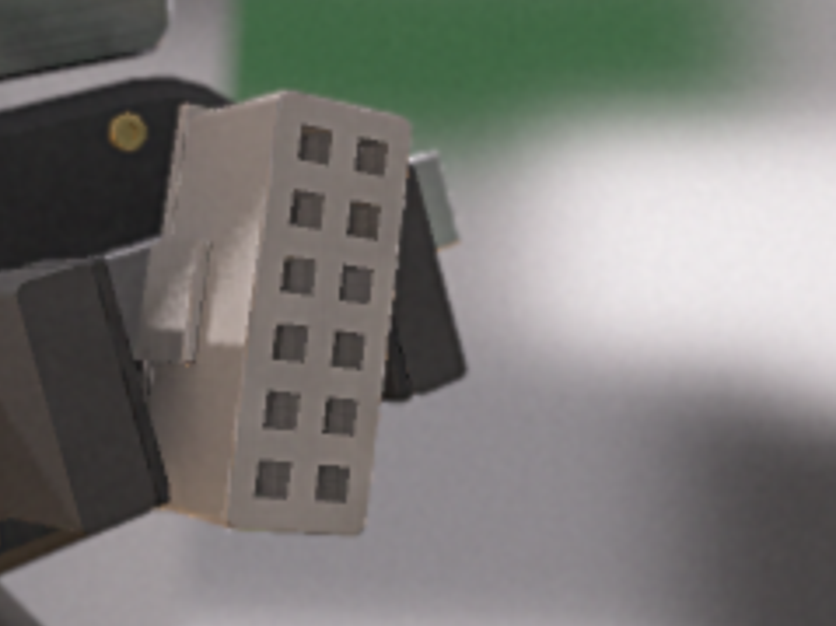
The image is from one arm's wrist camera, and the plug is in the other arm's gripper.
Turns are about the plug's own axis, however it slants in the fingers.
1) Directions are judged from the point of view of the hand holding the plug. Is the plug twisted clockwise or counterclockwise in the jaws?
Counterclockwise
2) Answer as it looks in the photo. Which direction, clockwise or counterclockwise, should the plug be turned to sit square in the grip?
Counterclockwise
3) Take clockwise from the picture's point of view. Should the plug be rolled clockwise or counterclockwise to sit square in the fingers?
Counterclockwise
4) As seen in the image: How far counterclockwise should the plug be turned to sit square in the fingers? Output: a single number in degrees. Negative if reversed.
+25.2
